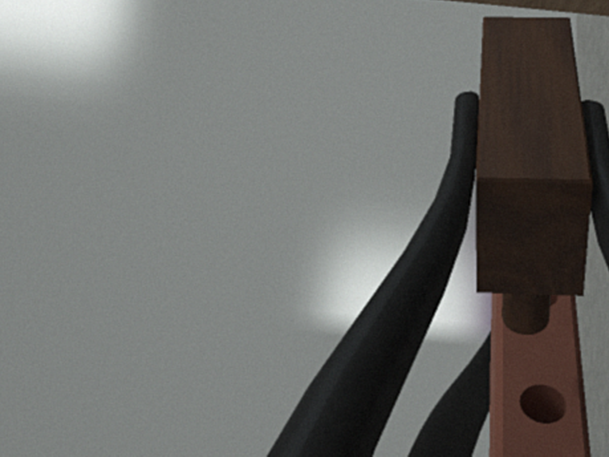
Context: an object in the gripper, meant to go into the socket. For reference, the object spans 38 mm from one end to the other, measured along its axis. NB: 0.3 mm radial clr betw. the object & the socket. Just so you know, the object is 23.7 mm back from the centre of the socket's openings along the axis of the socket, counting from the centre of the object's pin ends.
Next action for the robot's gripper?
Tilt the object's rear end 4° right, pivoting on its leading end. Shift the object 5 mm right and 3 mm away from the camera. Then slide it straight in.
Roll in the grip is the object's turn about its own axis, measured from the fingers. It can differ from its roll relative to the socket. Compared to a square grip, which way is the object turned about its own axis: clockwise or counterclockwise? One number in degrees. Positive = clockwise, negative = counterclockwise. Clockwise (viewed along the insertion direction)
0
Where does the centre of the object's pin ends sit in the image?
(523, 260)
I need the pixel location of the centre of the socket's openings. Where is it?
(540, 344)
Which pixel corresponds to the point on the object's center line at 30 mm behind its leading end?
(528, 126)
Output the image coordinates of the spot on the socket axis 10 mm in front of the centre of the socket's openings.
(545, 307)
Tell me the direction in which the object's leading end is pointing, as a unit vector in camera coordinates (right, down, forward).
[0.03, 0.86, 0.51]
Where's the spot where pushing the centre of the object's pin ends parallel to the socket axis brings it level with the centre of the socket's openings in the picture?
(512, 351)
